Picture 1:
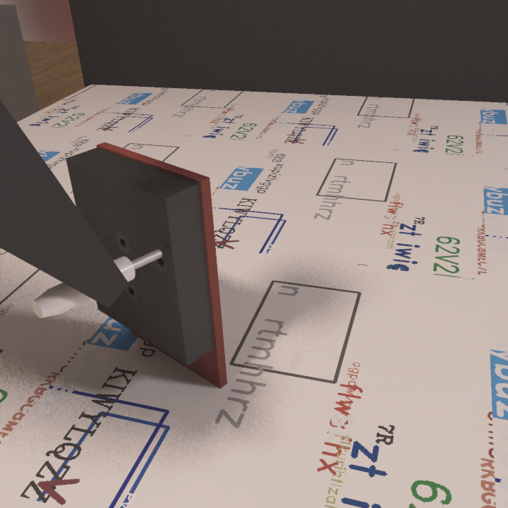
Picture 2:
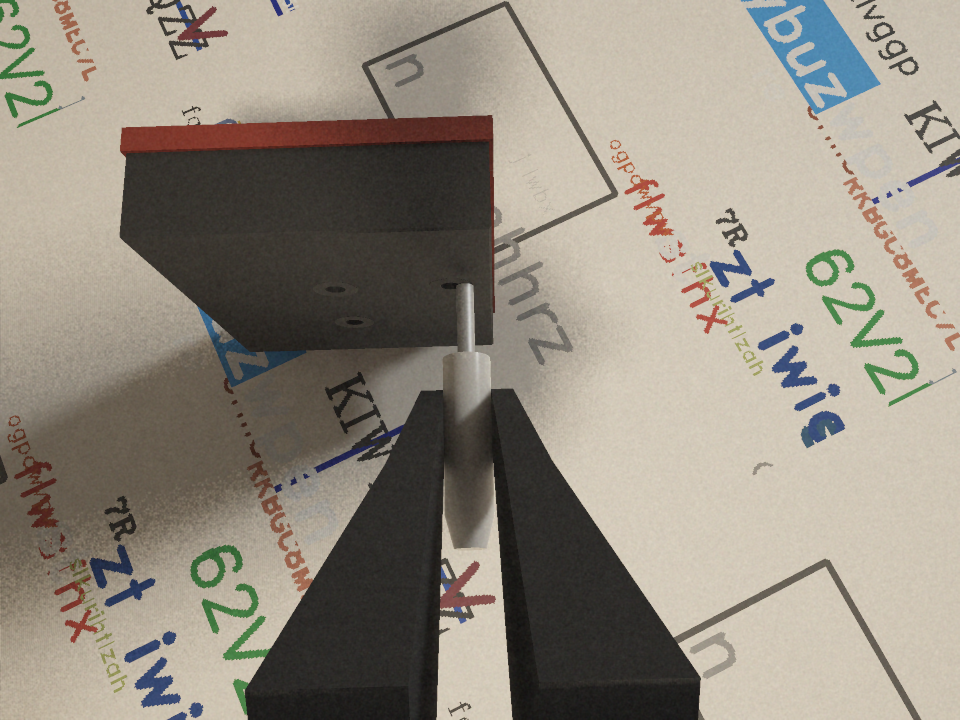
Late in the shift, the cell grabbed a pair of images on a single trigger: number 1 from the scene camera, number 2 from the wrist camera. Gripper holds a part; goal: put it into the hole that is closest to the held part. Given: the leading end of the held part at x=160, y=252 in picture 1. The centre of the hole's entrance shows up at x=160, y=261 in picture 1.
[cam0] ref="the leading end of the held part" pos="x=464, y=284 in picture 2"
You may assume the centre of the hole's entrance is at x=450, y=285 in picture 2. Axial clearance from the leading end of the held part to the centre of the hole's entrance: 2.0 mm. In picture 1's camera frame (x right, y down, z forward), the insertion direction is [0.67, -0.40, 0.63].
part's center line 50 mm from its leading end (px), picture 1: x=60, y=298
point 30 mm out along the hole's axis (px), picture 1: x=105, y=290
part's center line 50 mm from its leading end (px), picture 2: x=469, y=502
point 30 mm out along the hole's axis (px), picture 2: x=452, y=409
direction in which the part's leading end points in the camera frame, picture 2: [-0.02, -0.96, 0.29]
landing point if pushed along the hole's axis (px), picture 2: x=464, y=275
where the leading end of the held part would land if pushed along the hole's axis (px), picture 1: x=163, y=251
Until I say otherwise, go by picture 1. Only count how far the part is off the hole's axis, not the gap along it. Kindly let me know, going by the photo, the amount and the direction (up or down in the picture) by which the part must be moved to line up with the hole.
Down, 3 mm
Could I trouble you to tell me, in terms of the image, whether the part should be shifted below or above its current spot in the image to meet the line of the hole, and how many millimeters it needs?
Below, 3 mm
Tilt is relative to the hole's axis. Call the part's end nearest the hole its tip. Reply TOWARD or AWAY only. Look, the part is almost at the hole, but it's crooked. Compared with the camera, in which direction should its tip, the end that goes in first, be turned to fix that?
TOWARD
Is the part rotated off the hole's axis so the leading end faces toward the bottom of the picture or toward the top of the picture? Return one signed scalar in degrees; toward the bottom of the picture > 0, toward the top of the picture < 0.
2.6
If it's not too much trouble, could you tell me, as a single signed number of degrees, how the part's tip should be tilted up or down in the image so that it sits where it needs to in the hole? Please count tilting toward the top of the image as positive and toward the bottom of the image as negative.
+2.6°
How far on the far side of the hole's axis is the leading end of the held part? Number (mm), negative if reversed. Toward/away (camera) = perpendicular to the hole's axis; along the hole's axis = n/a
-7
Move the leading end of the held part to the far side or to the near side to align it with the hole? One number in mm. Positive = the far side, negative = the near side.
7
